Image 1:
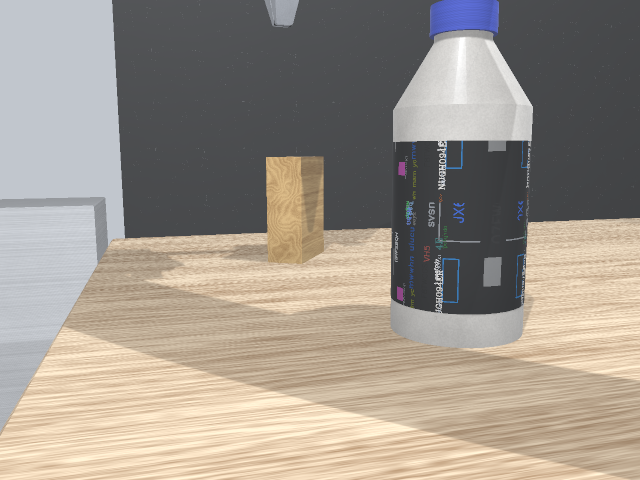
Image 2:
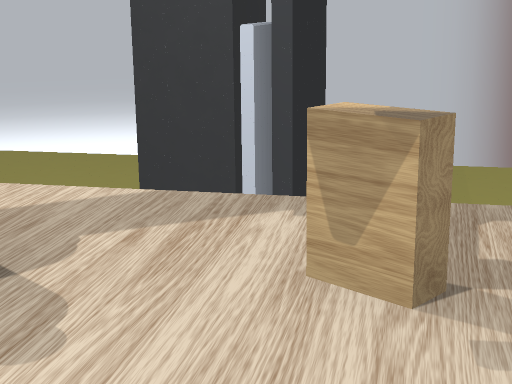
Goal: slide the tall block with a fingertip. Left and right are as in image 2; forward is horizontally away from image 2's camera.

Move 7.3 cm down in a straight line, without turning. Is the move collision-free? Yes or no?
Yes
